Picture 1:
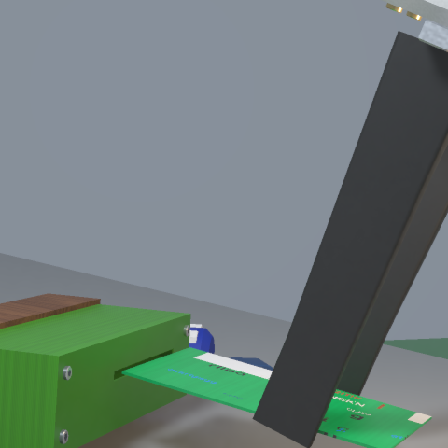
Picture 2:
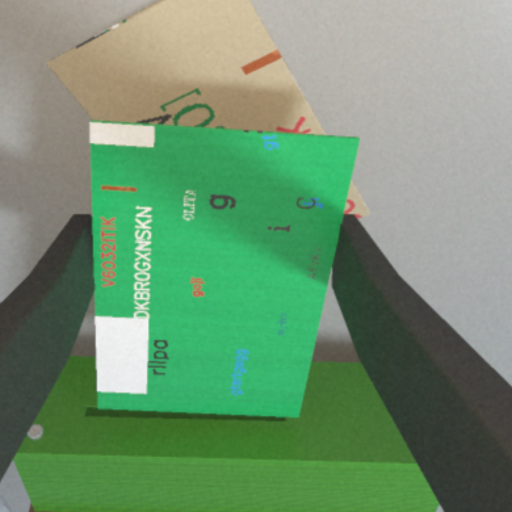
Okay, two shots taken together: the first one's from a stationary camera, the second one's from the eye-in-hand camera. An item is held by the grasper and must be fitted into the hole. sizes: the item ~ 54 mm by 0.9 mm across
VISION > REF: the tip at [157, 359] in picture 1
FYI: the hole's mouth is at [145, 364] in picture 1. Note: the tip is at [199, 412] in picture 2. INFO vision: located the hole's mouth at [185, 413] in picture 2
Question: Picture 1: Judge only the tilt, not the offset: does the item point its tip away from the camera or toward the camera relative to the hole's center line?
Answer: Away
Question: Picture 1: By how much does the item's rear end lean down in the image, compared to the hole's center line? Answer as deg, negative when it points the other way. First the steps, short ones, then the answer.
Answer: Tip at [157, 359]
50 mm back along its center line: [299, 401]
If it were straight, that would be at [305, 376]
The difference has a component of 25.2 px down in the image
At about 3.24 px/mm, that's 25.2 / 3.24 = 7.8 mm
Its rear end leans asin(7.8 / 50) = 9° that way, so its tip points up in the image
So: 9
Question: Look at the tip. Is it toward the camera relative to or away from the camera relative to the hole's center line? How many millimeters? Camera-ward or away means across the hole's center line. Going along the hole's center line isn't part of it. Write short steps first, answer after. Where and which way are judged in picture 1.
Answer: Picture 1: tip at [157, 359], hole at [145, 364]
Picture 2: tip at [199, 412], hole at [185, 413]
Let g be the gap along the axis, d the offset away from picture 1's camera, and s the offset downward in picture 1
s ≈ -1.9 mm
In picture 1 it looks 3.7 mm out along the axis: 0.94 g + 0.34 d = 3.7
In picture 2 it looks 3.7 mm across the axis (right is positive): -0.96 d + 0.28 s = 3.7
Solving: g = 5.5 mm, d = -4.4 mm
So: Toward, 4.4 mm
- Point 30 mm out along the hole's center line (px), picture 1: [231, 374]
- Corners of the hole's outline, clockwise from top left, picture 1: [114, 372], [173, 349], [172, 357], [114, 380]
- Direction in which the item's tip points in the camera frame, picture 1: [-0.89, -0.18, 0.42]
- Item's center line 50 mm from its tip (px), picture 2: [212, 268]
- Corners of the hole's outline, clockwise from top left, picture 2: [86, 406], [285, 411], [285, 420], [84, 415]
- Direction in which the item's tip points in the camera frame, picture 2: [-0.07, 0.87, 0.49]
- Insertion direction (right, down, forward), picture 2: [0.00, 0.79, 0.61]
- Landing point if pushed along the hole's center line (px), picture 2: [199, 422]
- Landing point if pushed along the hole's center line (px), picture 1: [141, 357]
